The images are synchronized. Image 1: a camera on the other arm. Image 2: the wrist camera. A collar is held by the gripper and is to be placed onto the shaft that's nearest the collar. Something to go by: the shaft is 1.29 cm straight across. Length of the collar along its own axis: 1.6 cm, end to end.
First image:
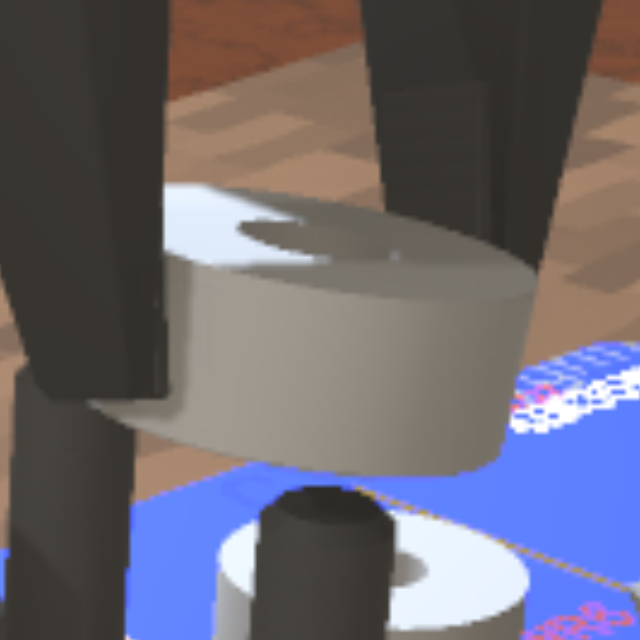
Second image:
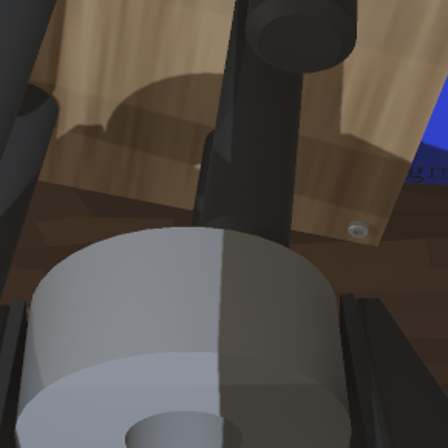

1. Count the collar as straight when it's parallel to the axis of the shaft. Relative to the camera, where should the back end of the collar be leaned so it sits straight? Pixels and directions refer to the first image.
Toward the camera
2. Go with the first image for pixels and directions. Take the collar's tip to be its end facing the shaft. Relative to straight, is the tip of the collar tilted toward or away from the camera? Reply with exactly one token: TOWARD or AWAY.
TOWARD
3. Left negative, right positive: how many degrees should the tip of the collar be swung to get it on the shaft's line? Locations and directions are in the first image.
6°
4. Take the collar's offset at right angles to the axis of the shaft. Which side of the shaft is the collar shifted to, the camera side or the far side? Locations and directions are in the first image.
The camera side, 4.3 mm.
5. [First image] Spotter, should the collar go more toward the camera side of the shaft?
No
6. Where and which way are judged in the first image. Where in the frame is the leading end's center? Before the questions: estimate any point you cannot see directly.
[282, 410]
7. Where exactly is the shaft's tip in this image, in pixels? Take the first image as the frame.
[329, 504]
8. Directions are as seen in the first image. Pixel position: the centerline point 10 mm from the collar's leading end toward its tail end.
[302, 303]
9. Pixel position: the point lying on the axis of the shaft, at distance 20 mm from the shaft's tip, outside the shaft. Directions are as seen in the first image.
[347, 299]
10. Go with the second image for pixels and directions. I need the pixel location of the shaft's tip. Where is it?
[242, 253]
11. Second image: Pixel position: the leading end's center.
[184, 315]
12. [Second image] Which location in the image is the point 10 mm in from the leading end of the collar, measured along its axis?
[183, 391]
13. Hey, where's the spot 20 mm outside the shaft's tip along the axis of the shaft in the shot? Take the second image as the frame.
[224, 396]
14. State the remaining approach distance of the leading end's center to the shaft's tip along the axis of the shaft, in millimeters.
10.5 mm
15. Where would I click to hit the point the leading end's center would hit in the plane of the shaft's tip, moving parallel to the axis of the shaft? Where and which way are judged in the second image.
[195, 245]
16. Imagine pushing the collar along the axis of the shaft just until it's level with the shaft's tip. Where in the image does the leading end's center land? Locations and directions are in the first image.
[273, 517]
